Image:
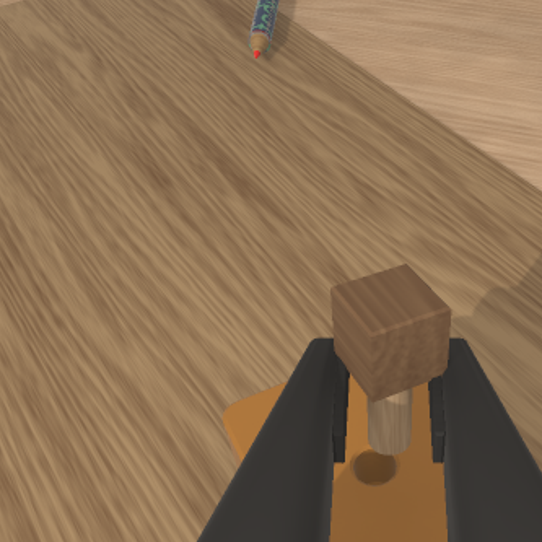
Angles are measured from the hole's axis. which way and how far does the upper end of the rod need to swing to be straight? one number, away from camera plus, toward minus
-7°
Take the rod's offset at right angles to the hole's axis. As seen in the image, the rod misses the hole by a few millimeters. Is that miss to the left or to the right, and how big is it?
To the right, 3.3 mm
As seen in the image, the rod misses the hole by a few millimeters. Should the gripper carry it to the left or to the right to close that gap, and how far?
To the left, 3.3 mm
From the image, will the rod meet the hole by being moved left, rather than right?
Yes
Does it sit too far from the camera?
No.
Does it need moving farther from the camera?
Yes.
